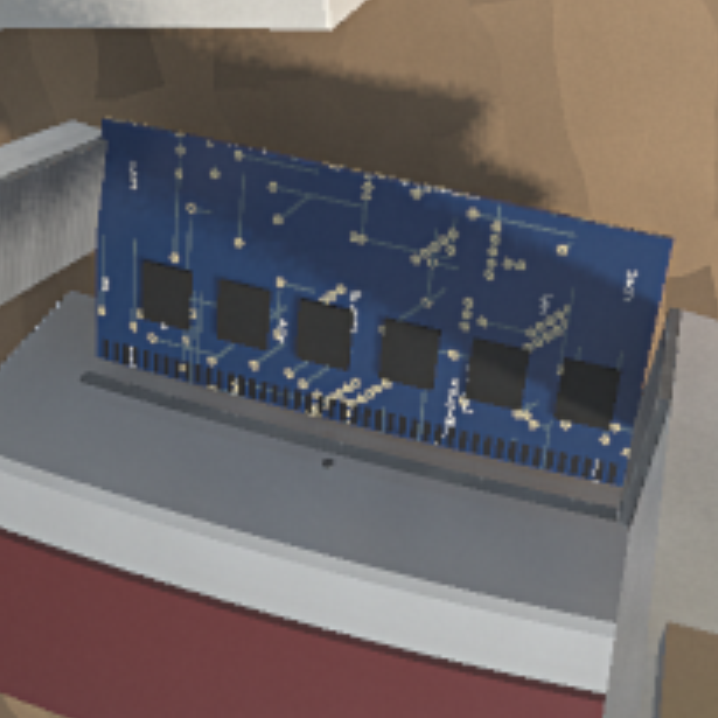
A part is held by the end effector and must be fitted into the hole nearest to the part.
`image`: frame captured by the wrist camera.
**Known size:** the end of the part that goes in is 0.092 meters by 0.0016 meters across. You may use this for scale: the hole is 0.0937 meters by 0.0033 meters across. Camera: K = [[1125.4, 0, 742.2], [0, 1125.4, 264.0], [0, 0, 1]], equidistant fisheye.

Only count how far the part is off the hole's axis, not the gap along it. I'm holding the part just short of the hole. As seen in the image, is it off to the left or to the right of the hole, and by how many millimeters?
To the right, 1.0 mm
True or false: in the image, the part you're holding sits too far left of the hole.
False
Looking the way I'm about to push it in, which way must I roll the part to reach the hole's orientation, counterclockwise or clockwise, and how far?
Counterclockwise, 3°.
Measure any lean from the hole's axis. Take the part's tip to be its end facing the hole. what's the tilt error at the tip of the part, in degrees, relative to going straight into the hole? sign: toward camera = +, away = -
+9°
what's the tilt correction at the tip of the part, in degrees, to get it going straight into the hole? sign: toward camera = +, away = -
-9°
